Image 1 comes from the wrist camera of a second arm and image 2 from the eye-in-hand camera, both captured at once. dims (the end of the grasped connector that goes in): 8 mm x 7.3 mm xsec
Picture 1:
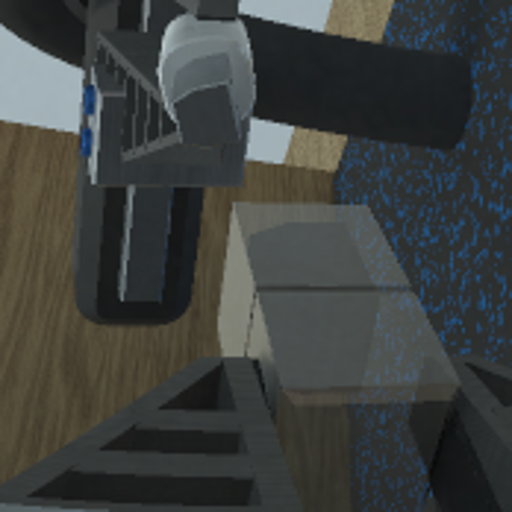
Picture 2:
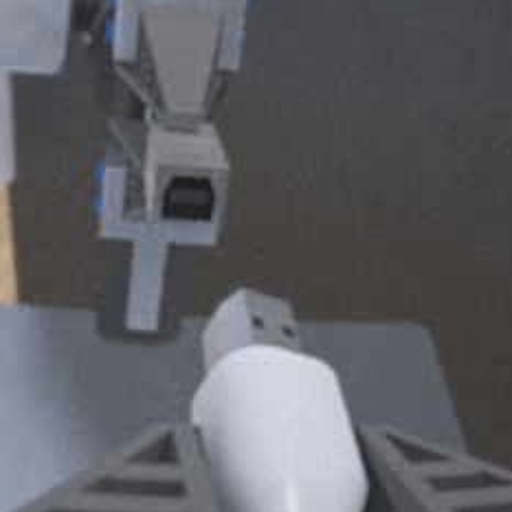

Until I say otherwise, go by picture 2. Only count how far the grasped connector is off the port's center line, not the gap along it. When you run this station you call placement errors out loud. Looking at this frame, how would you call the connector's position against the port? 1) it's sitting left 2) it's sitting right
2

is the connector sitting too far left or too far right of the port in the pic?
too far right

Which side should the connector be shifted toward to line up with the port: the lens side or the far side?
the far side

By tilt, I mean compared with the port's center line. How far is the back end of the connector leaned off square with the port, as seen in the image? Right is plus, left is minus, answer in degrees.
-2°

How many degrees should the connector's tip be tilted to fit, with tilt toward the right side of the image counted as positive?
-2°

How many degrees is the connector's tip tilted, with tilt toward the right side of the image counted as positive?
2°

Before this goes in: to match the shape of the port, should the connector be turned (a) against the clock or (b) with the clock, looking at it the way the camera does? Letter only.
a

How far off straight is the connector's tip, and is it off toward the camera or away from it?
6°, toward the camera
